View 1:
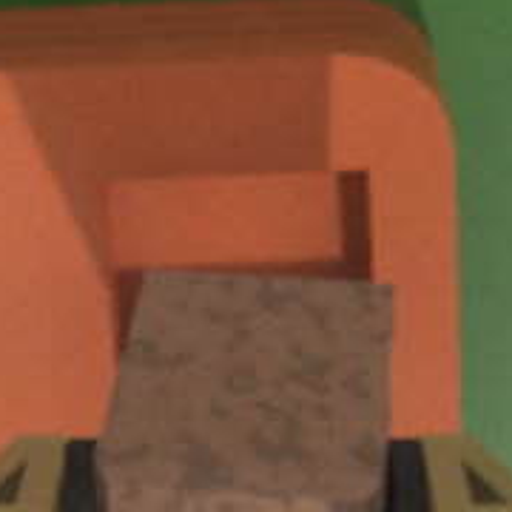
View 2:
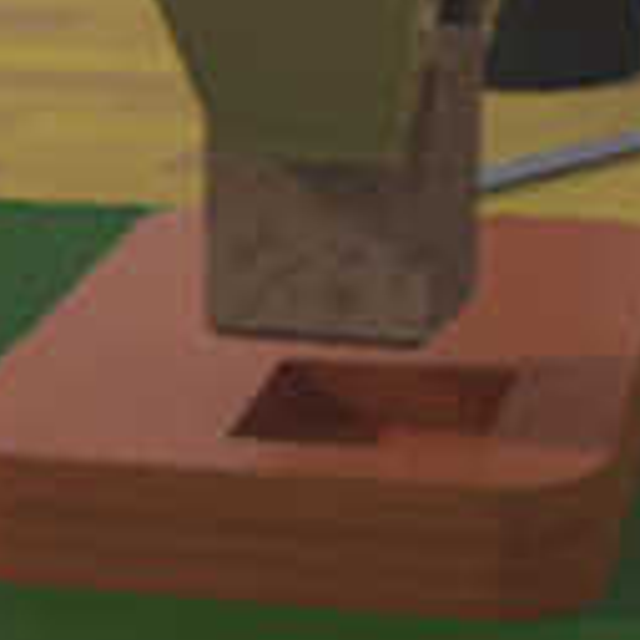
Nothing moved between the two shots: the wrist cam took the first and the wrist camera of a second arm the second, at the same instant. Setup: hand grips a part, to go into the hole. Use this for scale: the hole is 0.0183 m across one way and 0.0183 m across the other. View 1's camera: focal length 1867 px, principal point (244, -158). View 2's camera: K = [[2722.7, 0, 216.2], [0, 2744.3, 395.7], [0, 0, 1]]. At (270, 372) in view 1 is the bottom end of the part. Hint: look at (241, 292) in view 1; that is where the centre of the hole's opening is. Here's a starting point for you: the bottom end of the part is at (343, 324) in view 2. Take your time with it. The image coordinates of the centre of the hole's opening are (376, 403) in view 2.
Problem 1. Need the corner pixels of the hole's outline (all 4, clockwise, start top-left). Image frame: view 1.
(98, 182), (369, 169), (378, 398), (119, 409)
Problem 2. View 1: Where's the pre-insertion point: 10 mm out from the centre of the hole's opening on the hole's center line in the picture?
(241, 380)
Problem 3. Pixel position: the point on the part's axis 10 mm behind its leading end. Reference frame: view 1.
(255, 471)
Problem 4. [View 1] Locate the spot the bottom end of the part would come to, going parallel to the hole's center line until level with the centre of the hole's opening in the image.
(269, 316)
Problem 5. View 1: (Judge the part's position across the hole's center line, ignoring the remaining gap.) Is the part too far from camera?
Yes
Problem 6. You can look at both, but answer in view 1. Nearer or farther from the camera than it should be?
farther
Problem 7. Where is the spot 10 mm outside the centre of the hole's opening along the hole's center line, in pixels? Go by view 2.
(375, 272)
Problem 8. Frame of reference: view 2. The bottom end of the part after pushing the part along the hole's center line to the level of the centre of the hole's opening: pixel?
(344, 410)
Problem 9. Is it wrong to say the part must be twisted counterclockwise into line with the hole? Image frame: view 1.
No
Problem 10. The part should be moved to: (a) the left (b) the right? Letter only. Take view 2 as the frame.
b
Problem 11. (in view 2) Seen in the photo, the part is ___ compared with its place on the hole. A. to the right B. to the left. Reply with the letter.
B
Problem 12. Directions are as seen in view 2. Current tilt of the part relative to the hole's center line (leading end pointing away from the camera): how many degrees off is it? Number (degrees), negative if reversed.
-5.9
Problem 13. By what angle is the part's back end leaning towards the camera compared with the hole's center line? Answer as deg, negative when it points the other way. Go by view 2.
-5.9
